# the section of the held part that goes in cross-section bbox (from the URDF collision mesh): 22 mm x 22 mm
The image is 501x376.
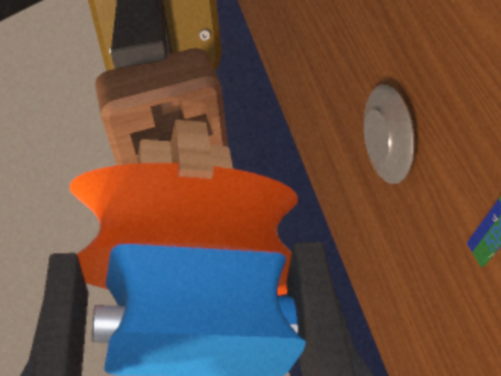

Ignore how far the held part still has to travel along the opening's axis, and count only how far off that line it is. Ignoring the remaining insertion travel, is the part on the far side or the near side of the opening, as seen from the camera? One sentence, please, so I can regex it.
It is on the near side.
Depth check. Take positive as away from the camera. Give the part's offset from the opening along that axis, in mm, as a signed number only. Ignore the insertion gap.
-10.9
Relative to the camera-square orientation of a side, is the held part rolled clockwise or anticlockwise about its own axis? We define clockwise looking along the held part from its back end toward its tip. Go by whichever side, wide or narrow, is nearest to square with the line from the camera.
Clockwise
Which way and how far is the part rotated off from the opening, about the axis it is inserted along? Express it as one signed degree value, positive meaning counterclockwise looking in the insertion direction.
-18.6°
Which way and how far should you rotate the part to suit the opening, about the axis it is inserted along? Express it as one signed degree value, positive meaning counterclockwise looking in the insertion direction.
+18.6°
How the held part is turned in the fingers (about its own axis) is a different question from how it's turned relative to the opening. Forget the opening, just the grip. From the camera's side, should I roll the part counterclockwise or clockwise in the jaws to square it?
counterclockwise
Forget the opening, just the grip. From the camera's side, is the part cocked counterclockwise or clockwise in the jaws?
clockwise
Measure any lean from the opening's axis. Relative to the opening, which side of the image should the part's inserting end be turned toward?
Left
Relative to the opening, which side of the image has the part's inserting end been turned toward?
Right
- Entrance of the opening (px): (172, 134)
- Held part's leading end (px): (182, 153)
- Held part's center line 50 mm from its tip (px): (200, 332)
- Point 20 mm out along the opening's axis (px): (187, 183)
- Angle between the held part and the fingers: 2.1°
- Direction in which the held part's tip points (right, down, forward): [-0.04, -0.75, 0.66]
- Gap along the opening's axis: 19.9 mm
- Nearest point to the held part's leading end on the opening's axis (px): (187, 182)
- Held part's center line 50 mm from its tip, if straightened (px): (238, 327)
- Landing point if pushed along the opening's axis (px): (166, 104)
